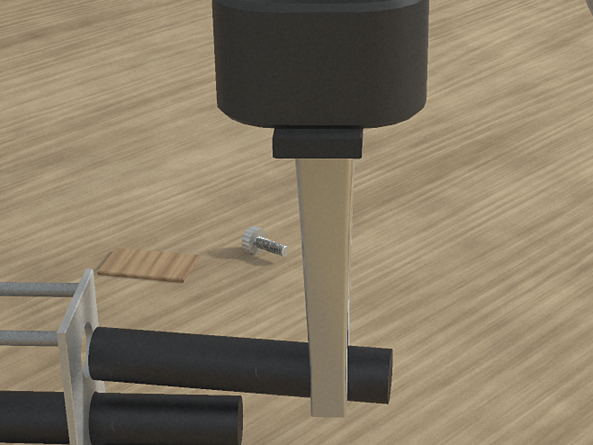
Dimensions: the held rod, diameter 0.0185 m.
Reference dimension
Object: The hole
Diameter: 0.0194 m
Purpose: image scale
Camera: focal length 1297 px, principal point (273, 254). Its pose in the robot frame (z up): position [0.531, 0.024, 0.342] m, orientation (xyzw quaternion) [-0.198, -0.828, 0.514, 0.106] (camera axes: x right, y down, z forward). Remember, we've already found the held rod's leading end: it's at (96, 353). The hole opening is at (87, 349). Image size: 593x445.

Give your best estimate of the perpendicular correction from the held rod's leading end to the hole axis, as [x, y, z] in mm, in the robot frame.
[0.6, 1.0, 2.1]
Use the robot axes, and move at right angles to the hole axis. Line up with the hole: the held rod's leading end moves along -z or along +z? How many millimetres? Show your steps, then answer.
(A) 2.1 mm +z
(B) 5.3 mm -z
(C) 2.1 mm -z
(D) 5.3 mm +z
Move toward the bottom of the picture ≈ -1.2 mm, along [0.26, 0.45, -0.86]
Move to the far side ≈ -2.1 mm, along [-0.43, -0.74, -0.52]
z: -1.2 × -0.86 + -2.1 × -0.52 = 2.1 mm
So: A
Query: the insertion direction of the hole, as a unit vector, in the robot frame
[0.86, -0.51, 0.00]
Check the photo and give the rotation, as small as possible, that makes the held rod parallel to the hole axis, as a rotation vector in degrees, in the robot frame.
[0, 1, 5]
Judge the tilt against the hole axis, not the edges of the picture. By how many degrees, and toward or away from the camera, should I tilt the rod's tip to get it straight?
4 degrees, toward the camera.
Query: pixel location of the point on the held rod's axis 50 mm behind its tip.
(238, 364)
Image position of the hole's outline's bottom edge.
(86, 378)
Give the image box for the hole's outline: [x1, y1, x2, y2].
[81, 321, 93, 377]
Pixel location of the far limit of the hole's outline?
(93, 349)
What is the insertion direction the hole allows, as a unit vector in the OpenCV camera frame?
[-1.00, -0.01, 0.08]
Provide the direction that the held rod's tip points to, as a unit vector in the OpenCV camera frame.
[-0.99, -0.06, 0.16]
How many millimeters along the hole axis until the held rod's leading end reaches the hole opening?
2.7 mm
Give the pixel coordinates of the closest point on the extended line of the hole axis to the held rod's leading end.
(95, 349)
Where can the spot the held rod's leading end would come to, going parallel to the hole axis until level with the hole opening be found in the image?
(88, 353)
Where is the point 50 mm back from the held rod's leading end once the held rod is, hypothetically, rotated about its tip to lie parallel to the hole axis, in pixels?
(240, 355)
